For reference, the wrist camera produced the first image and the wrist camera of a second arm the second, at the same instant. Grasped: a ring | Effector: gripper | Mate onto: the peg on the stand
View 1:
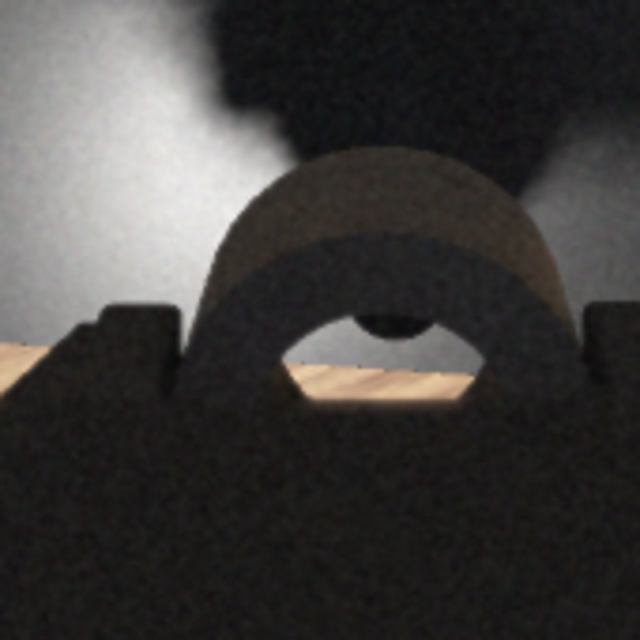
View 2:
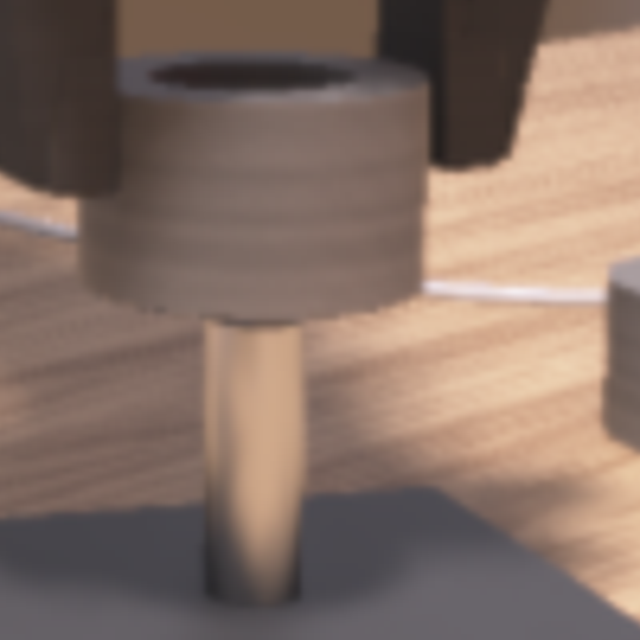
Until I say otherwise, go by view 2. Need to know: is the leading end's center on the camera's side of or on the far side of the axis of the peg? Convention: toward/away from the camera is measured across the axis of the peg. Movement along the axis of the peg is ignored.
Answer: camera's side

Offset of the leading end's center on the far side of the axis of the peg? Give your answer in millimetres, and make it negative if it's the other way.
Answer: -1
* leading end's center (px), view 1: (383, 320)
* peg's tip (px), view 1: (395, 293)
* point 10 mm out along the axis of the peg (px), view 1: (397, 341)
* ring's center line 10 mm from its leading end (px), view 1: (383, 373)
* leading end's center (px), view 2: (249, 281)
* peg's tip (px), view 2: (255, 317)
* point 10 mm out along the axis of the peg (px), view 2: (257, 217)
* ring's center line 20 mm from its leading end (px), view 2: (251, 78)
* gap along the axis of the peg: 4 mm
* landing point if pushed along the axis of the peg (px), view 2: (249, 320)
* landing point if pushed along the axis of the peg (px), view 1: (383, 302)
